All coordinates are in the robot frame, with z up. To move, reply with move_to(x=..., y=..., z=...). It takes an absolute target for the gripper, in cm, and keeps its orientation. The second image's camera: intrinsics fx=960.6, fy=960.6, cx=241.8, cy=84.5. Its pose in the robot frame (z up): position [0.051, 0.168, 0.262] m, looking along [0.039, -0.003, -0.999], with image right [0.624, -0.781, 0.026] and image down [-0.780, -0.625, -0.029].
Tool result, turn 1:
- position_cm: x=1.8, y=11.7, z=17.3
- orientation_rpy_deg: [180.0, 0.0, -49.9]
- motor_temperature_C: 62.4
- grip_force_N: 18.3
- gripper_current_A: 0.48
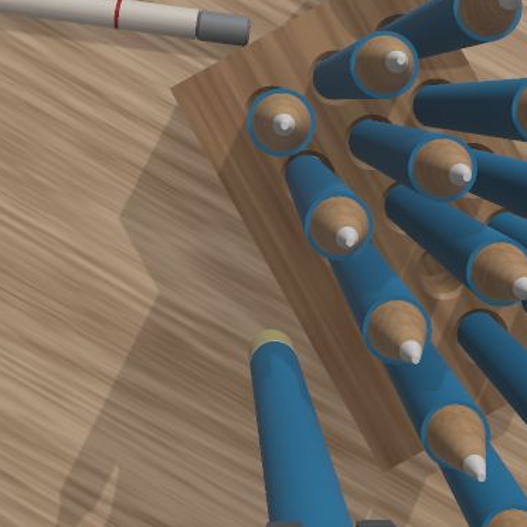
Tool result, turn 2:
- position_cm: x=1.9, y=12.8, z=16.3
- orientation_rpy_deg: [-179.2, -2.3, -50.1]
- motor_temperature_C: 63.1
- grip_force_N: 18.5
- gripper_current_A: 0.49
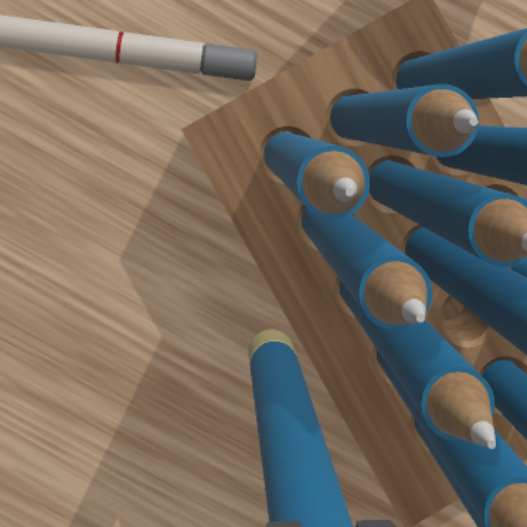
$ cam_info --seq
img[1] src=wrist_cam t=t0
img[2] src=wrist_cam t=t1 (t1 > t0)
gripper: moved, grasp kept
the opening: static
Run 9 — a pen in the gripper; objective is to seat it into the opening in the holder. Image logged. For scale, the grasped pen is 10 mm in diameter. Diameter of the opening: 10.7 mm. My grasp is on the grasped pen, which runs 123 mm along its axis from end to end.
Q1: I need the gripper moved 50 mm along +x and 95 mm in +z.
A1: move_to(x=6.9, y=12.8, z=25.8)
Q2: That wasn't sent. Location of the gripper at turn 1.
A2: x=1.8, y=11.7, z=17.3
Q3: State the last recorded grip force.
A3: 18.5 N
